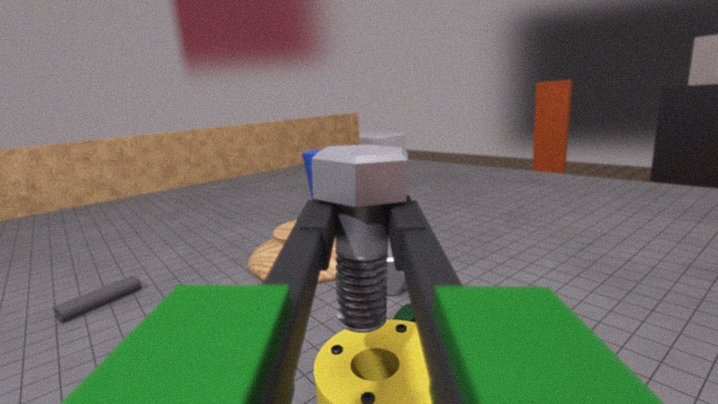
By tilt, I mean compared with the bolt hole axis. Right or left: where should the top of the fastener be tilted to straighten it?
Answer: left

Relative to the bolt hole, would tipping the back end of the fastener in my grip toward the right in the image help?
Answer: No

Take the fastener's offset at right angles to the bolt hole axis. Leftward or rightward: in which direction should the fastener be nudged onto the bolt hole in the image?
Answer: Rightward

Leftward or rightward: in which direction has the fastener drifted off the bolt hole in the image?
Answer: Leftward

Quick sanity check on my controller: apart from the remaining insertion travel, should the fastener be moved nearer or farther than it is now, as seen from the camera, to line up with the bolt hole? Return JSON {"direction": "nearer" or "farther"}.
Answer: {"direction": "farther"}
